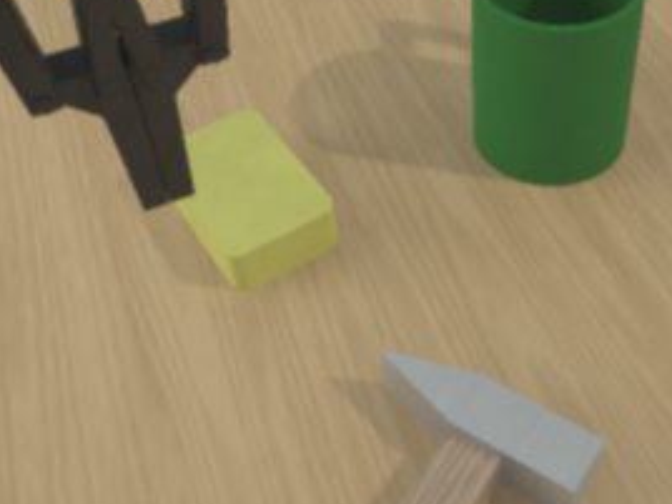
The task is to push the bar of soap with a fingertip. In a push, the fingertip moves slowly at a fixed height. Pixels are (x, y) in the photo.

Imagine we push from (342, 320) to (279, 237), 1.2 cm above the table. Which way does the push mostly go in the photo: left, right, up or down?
up

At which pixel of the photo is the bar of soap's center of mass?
(246, 195)

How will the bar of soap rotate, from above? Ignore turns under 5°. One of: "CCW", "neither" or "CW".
neither
